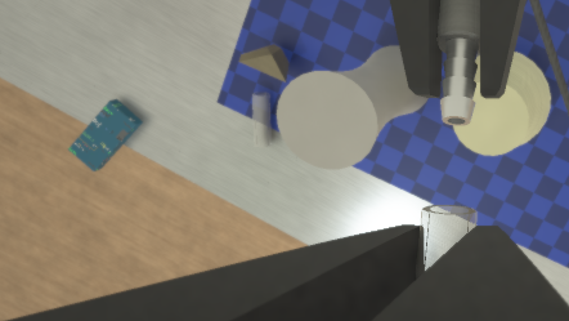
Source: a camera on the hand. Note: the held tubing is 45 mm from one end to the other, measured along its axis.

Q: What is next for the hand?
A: It's lined up and straight, so slide it straight on.
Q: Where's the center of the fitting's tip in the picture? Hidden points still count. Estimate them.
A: (456, 121)
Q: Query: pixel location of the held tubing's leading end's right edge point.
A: (477, 211)
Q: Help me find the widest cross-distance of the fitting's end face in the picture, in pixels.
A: 28 px
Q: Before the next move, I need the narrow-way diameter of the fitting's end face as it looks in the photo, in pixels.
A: 10 px
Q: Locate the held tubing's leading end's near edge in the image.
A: (450, 204)
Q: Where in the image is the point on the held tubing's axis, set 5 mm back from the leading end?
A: (447, 231)
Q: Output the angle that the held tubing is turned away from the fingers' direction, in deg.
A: 70°
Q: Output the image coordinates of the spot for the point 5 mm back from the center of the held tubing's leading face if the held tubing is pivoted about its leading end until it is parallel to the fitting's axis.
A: (447, 231)
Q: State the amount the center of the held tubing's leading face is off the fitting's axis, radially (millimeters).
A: 0 mm
